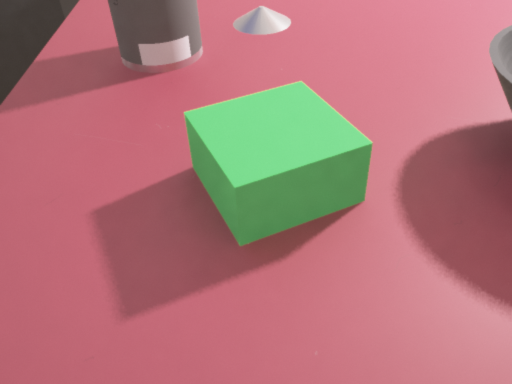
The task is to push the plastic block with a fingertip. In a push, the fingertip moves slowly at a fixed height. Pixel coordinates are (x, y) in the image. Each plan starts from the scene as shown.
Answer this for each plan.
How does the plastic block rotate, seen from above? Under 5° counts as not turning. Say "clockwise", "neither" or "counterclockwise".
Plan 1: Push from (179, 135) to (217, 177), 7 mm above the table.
counterclockwise
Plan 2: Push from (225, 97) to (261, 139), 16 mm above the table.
neither
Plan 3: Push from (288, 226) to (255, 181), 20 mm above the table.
clockwise
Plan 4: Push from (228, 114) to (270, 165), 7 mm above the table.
neither
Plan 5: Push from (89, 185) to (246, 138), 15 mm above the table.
clockwise
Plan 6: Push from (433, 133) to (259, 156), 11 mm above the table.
counterclockwise
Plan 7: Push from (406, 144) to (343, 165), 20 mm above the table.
clockwise
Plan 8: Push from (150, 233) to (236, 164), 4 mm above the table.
clockwise
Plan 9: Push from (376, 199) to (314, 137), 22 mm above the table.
counterclockwise
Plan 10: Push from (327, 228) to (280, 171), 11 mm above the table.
neither
